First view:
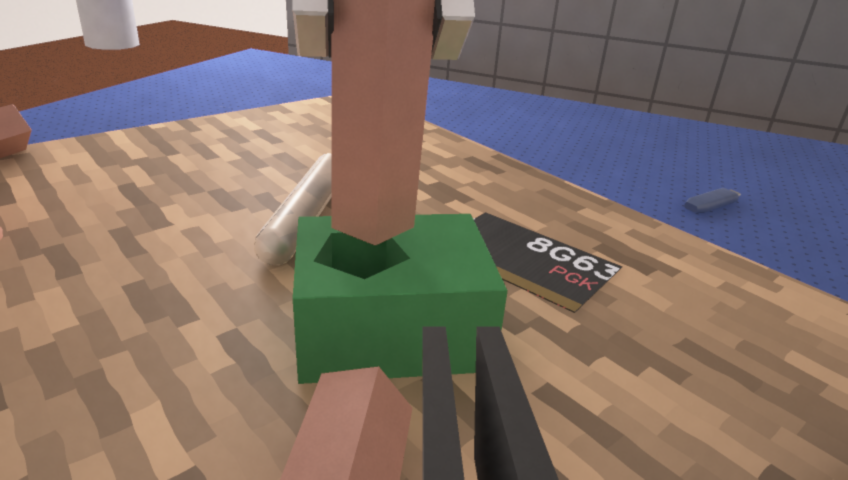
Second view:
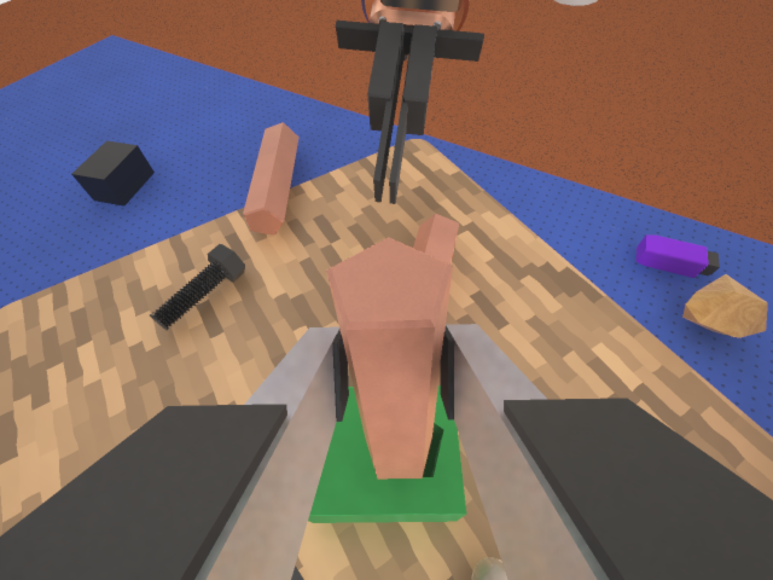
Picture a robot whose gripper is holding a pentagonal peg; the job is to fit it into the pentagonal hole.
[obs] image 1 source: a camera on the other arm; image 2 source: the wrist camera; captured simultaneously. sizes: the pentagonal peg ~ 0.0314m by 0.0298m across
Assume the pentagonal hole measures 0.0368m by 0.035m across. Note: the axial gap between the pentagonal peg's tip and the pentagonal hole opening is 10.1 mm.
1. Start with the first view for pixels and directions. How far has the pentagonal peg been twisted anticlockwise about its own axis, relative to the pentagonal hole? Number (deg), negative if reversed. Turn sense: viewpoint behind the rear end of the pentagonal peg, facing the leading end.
0

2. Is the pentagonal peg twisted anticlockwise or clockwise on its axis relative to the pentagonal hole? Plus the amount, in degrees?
0°

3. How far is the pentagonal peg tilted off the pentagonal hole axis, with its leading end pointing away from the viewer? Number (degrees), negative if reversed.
6

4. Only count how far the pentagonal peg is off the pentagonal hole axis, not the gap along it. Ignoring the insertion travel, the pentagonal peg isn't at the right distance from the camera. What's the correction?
Bring it closer to the camera.

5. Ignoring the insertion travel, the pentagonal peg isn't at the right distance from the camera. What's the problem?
It's too far from the camera.

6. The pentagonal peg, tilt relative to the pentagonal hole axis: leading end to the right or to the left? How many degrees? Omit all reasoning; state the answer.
2° left

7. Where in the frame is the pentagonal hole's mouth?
(361, 251)

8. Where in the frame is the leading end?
(372, 222)

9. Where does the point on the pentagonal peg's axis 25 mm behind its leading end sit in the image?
(374, 165)

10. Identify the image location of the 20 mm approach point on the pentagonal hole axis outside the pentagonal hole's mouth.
(361, 205)

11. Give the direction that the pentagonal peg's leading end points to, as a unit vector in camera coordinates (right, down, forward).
[-0.09, 0.81, 0.58]

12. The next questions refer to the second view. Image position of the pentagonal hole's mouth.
(407, 442)

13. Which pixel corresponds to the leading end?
(398, 448)

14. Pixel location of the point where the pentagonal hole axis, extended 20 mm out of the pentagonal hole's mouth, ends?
(408, 431)

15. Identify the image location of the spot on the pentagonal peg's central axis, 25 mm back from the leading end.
(397, 427)

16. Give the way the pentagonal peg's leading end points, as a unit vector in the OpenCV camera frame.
[0.05, 0.65, 0.76]

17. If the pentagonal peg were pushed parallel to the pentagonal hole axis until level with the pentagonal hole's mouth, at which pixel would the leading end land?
(398, 453)

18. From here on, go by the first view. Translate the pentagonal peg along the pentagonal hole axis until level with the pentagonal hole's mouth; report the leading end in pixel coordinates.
(371, 245)

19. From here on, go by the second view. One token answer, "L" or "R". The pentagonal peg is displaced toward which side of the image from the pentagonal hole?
L

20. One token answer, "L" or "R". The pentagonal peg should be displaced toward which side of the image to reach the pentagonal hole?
R
